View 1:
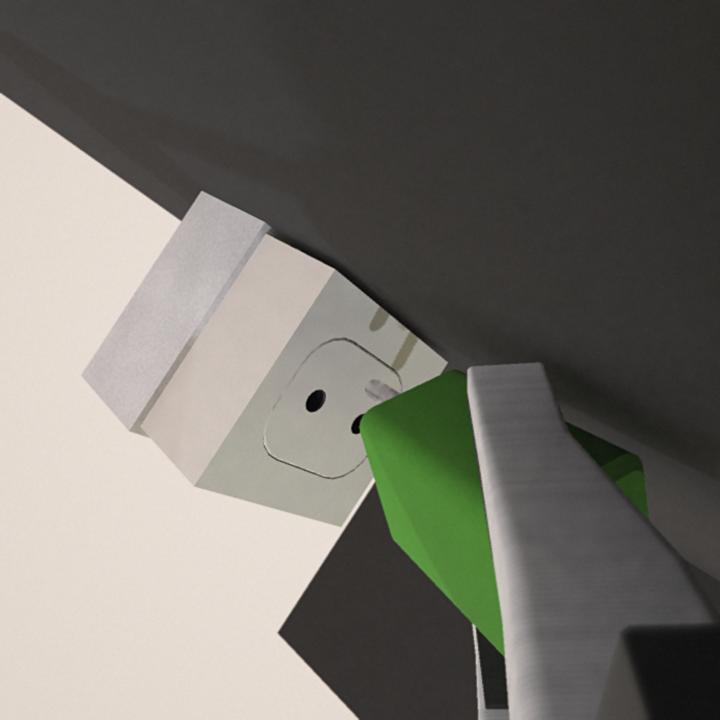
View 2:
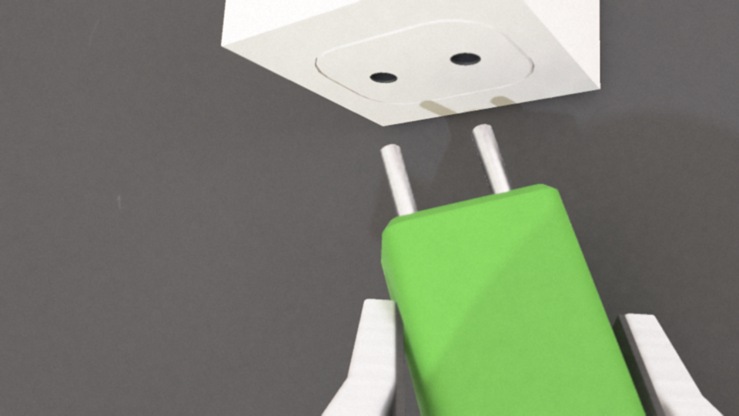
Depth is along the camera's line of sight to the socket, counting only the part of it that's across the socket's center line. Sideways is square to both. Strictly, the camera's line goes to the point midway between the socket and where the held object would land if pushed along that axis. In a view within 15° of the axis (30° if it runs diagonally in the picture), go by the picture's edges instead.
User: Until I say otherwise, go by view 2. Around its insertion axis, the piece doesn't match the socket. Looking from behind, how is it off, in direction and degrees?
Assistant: Clockwise by 36.9°
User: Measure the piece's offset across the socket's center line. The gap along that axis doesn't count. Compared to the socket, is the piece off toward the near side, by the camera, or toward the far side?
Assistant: Toward the far side, 2.9 mm.
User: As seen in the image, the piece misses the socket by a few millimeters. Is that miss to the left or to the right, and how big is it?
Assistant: To the right, 3.0 mm
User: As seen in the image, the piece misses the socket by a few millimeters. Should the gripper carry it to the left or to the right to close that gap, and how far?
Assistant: To the left, 3.0 mm
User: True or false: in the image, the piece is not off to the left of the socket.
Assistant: True
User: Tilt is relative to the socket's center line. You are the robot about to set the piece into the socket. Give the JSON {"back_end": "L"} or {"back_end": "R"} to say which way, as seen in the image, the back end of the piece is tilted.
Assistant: {"back_end": "R"}
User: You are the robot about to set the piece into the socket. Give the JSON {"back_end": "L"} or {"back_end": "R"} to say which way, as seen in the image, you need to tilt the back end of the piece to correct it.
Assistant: {"back_end": "L"}
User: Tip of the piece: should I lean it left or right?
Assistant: Right.
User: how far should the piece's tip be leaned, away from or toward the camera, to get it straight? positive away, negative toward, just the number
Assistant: -10.6°
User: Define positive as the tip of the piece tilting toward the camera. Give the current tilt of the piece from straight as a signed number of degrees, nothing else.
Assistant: -10.6
